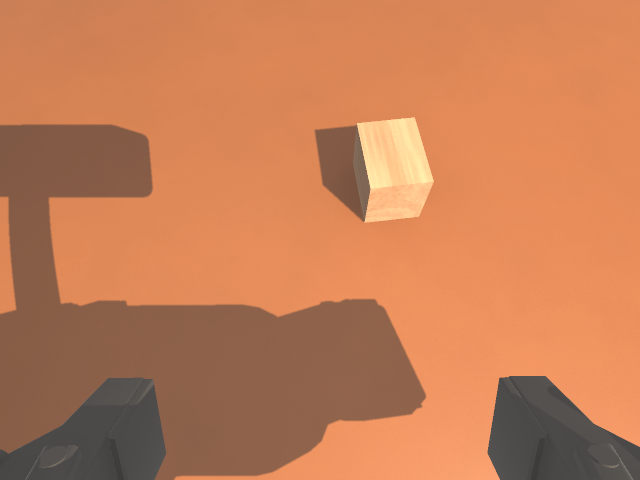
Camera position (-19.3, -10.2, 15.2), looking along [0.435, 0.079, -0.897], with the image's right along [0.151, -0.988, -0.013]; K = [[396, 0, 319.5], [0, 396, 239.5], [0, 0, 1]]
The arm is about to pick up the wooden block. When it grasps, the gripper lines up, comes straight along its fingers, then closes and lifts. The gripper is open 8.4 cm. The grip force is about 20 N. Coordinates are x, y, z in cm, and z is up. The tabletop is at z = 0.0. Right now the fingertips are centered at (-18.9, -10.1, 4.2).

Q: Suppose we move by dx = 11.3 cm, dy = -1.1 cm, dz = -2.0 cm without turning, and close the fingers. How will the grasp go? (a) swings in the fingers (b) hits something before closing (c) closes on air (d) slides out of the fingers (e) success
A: e

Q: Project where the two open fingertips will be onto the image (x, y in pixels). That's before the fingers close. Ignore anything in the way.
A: (289, 133) and (489, 131)

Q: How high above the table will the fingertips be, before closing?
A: 2.2 cm

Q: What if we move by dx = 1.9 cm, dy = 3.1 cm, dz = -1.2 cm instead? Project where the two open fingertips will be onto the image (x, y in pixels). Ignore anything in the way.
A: (97, 334) and (370, 333)

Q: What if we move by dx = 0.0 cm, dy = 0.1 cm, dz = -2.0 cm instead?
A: (182, 419) and (465, 418)

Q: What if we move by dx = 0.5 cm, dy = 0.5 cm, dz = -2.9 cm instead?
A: (185, 399) and (442, 398)

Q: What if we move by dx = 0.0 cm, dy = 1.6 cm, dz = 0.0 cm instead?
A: (102, 406) and (429, 405)

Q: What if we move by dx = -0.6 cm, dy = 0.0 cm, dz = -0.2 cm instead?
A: (154, 444) and (490, 443)
